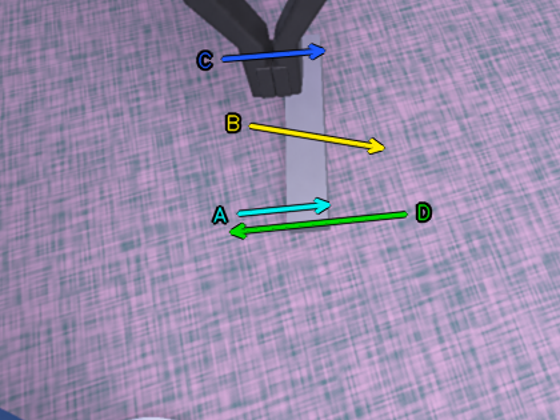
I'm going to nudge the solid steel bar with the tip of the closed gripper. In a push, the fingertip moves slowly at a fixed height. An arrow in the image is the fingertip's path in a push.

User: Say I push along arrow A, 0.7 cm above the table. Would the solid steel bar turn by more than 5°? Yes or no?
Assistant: Yes
